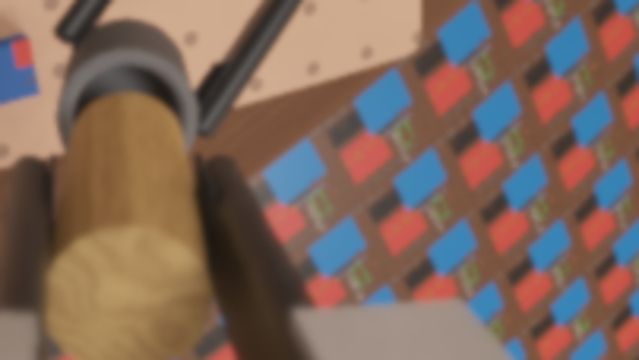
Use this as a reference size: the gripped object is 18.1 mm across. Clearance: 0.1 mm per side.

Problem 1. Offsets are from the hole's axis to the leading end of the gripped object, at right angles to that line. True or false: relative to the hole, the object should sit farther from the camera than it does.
False
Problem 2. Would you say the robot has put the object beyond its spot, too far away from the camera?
Yes
